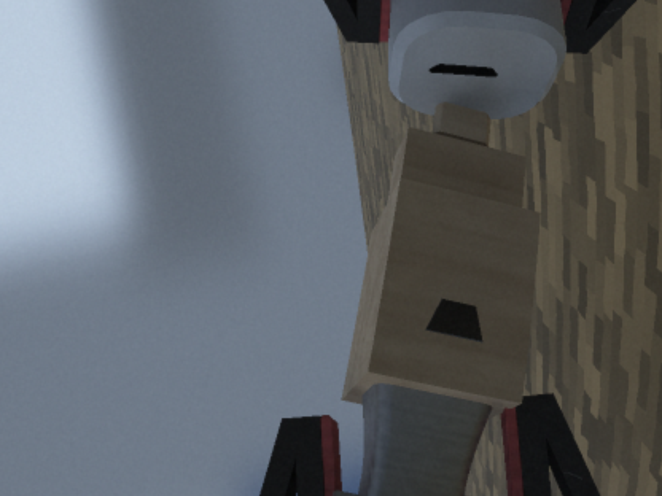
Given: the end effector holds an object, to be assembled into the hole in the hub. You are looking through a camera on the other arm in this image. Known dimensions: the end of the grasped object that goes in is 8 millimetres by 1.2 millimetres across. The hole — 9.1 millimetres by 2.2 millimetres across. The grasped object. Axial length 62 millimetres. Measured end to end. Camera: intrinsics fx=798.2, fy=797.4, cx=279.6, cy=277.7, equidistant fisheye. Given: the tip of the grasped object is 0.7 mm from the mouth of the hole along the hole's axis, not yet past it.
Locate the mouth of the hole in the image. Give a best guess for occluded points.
[464, 70]
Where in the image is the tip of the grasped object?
[464, 109]
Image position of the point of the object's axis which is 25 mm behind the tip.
[444, 277]
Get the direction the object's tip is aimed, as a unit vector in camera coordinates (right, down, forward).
[0.20, -0.92, 0.33]
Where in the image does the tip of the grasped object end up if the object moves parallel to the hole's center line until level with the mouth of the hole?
[464, 105]
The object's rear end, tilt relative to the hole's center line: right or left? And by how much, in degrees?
7.2° left
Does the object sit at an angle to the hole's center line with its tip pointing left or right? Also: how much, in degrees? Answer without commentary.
7.2° right
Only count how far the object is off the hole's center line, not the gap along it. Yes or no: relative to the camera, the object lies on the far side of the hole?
Yes
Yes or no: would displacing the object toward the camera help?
Yes
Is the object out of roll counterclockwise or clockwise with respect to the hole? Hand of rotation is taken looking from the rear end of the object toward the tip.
clockwise
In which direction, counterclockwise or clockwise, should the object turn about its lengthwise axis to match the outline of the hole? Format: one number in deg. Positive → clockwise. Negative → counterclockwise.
-7.3
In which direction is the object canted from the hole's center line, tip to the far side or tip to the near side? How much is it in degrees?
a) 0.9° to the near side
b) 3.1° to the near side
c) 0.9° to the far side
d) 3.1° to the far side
d
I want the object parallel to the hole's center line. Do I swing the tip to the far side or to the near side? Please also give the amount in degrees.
3.1° to the near side
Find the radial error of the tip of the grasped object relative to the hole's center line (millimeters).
9
